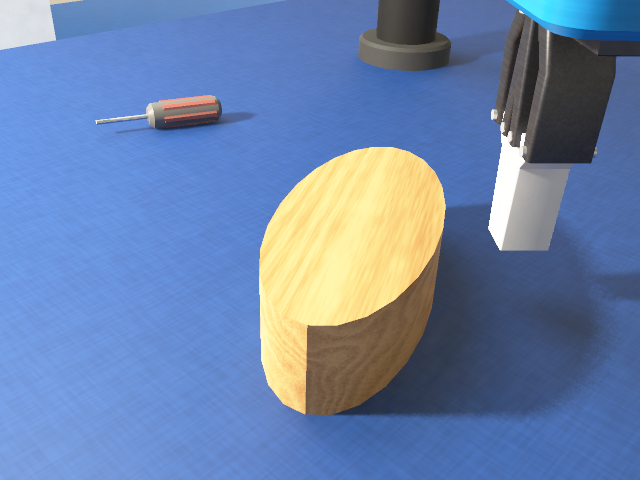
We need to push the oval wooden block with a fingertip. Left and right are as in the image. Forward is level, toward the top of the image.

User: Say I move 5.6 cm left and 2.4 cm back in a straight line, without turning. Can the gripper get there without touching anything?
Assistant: No
